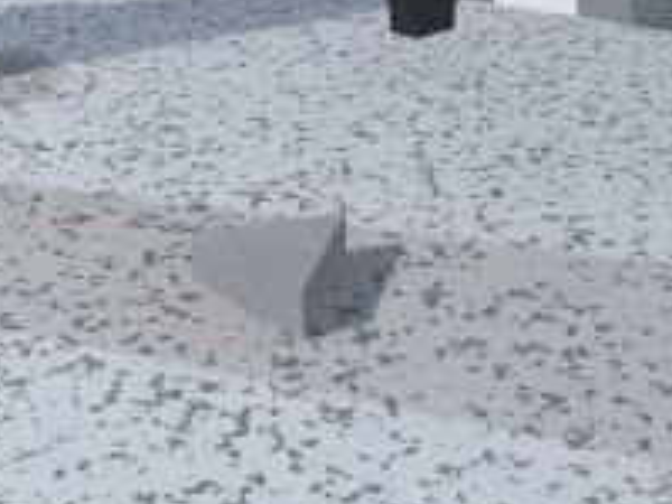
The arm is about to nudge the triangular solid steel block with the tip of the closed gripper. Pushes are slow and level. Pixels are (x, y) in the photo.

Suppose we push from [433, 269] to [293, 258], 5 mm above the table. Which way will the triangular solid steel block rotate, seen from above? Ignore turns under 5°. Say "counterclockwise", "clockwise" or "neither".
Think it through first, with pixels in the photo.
In the photo, it goes mostly left.
The center of mass is at [280, 267]. Projected to the push's height, it's at [280, 275].
The push's line passes above the center of mass.
Pushing left, above the center of mass, turns it counterclockwise.
Answer: counterclockwise
